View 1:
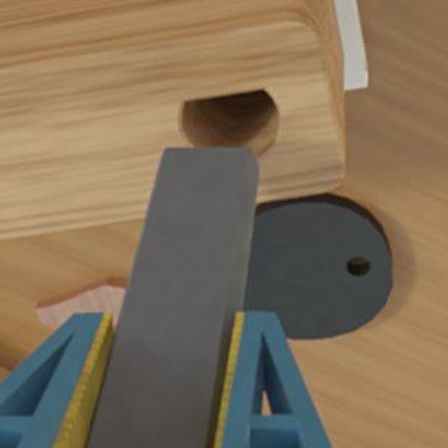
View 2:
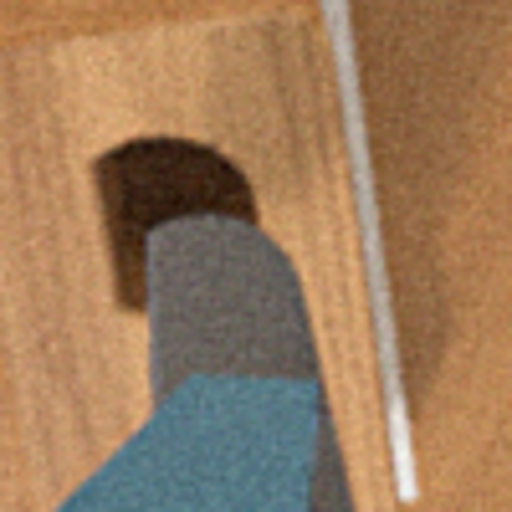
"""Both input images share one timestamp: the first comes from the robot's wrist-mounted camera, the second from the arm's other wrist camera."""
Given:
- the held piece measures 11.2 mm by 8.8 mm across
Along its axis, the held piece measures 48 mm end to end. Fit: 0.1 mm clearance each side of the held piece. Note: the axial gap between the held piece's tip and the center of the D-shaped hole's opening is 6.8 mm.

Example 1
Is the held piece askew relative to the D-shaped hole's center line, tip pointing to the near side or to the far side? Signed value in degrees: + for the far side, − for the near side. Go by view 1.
-2

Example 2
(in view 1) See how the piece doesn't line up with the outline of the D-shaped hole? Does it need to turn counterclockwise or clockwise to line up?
counterclockwise

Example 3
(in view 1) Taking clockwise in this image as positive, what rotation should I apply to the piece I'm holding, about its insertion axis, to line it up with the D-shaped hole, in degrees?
-10°

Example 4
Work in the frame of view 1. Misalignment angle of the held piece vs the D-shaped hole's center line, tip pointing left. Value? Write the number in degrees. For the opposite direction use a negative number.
-1

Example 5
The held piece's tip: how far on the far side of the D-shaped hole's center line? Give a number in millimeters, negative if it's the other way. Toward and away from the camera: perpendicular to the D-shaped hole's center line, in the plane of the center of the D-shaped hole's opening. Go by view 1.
2.6
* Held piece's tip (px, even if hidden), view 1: [209, 169]
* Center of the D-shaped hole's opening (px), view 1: [230, 122]
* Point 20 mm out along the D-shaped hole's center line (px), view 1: [215, 215]
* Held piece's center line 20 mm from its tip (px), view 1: [188, 277]
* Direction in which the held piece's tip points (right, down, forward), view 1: [0.02, -0.56, 0.83]
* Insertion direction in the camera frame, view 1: [0.00, -0.54, 0.84]
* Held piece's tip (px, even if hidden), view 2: [206, 303]
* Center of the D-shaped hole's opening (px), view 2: [163, 228]
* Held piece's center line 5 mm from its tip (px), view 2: [211, 340]
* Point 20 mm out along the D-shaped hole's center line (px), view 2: [169, 369]
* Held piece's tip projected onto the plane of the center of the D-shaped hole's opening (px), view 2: [202, 258]
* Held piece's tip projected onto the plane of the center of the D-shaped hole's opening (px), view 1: [215, 139]
